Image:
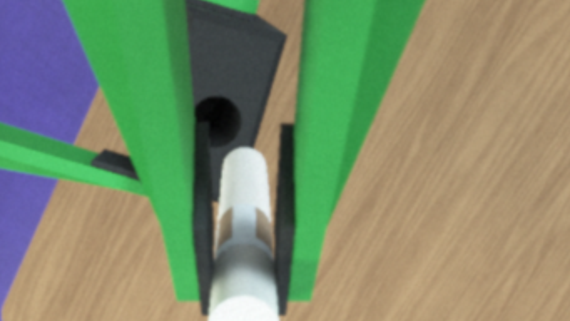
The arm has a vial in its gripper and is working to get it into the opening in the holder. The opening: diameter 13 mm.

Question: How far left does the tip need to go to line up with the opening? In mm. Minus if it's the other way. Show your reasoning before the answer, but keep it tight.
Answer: Tip at (244, 168), opening at (215, 121)
Gap along the axis ≈ 27.0 mm
Pushed straight in, it lands at (228, 140)
Its miss has a component of 12.4 px right
Scale that way ≈ 3.95 px/mm
Offset = 12.4 / 3.95 = 3.1 mm
Final answer: 3.1
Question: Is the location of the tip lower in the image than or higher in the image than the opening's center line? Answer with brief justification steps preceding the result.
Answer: Tip at (244, 168), opening at (215, 121)
Gap along the axis ≈ 27.0 mm
Pushed straight in, it lands at (228, 140)
Its miss has a component of 18.8 px down in the image
Scale that way ≈ 3.95 px/mm
Offset = 18.8 / 3.95 = 4.8 mm
Final answer: lower
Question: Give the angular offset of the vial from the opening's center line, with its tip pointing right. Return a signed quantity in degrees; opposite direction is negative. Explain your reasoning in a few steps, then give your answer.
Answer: Tip at (244, 168)
50 mm back along its center line: (244, 240)
If it were straight, that would be at (287, 240)
The difference has a component of 42.8 px left
At about 5.53 px/mm, that's 42.8 / 5.53 = 7.7 mm
Its rear end leans asin(7.7 / 50) = 9° that way, so its tip points right
Final answer: 9
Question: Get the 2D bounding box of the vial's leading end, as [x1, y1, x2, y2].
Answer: [225, 148, 264, 187]
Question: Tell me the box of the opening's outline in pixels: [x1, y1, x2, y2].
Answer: [190, 95, 241, 147]
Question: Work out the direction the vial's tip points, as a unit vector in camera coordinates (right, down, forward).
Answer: [0.00, -0.40, 0.92]
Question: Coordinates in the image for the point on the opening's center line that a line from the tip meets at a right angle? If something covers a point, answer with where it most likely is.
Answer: (230, 147)
